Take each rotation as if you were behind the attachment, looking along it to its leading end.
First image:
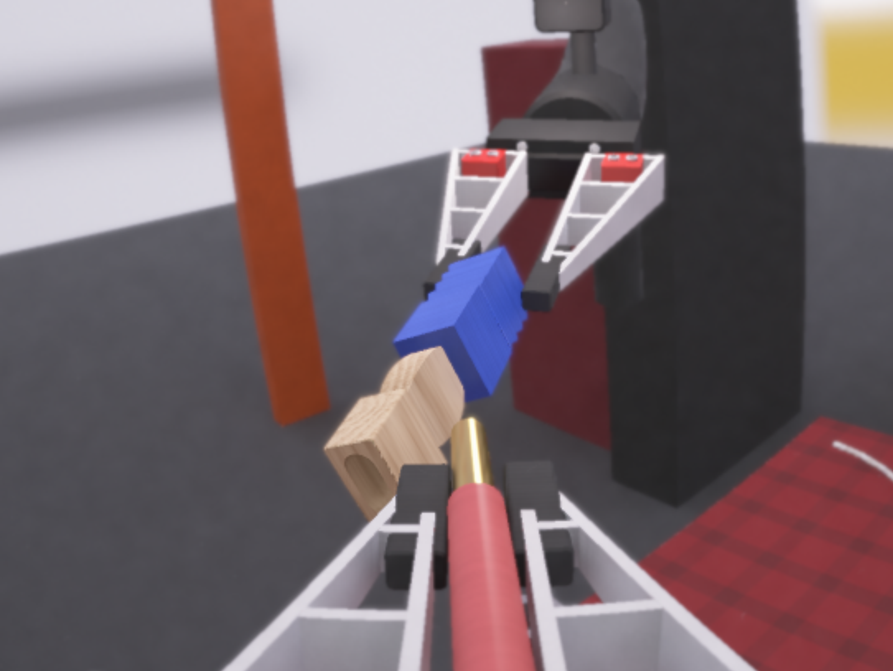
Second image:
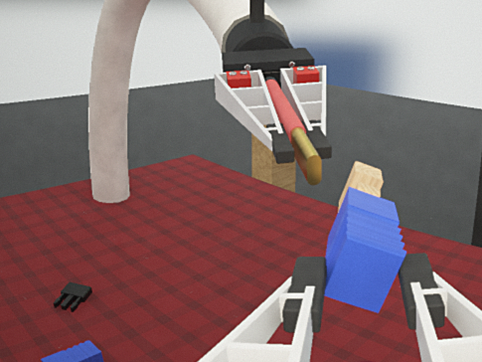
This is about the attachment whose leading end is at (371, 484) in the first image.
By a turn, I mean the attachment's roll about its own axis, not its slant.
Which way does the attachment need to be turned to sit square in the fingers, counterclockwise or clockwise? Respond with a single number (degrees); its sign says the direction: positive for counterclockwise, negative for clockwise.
23

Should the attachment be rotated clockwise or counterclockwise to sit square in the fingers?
counterclockwise
